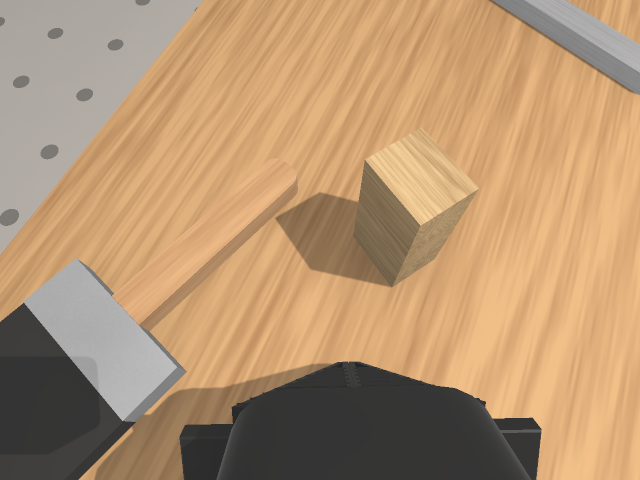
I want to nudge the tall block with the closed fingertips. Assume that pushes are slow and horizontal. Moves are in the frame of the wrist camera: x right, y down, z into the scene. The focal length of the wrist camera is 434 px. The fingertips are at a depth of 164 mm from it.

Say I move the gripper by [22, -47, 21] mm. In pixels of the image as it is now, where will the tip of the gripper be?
[396, 243]

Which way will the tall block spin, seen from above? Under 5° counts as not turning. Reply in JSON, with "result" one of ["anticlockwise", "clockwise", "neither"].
{"result": "anticlockwise"}
